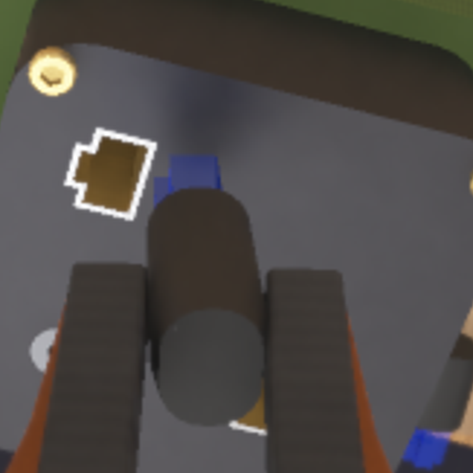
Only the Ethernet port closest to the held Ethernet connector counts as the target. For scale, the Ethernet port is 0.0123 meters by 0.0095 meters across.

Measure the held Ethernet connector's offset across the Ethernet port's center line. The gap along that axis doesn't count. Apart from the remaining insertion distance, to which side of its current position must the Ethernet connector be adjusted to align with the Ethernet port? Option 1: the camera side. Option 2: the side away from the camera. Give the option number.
2

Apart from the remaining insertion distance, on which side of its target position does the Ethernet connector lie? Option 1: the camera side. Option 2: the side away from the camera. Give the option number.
1

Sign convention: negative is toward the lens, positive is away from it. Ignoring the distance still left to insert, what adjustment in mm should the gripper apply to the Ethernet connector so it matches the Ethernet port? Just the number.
3.5

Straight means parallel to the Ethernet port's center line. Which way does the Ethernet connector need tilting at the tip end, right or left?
Right

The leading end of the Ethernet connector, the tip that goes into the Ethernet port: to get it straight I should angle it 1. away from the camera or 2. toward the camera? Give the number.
2

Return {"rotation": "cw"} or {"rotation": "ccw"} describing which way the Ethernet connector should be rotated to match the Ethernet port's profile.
{"rotation": "cw"}

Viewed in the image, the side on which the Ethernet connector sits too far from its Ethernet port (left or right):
Right

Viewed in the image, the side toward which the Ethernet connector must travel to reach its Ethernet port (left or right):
Left

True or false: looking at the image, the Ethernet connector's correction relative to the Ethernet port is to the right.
False
